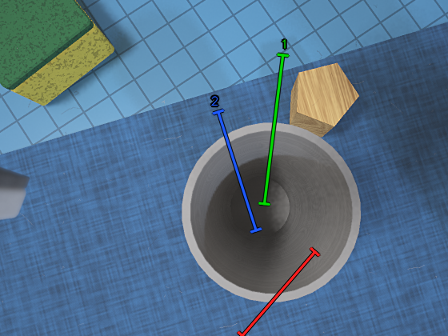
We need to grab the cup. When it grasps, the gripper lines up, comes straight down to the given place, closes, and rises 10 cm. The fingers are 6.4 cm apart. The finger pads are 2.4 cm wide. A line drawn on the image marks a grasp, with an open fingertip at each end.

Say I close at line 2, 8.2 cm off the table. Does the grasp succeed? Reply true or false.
true
